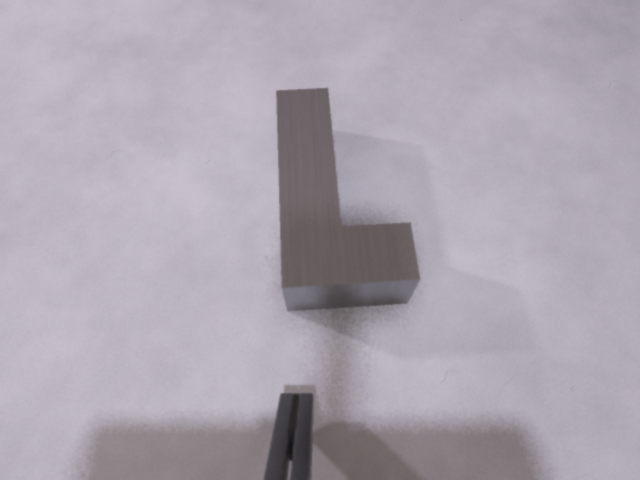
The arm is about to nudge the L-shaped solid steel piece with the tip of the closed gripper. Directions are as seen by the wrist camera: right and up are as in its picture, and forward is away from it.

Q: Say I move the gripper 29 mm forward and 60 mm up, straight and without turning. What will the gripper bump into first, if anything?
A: The L-shaped solid steel piece
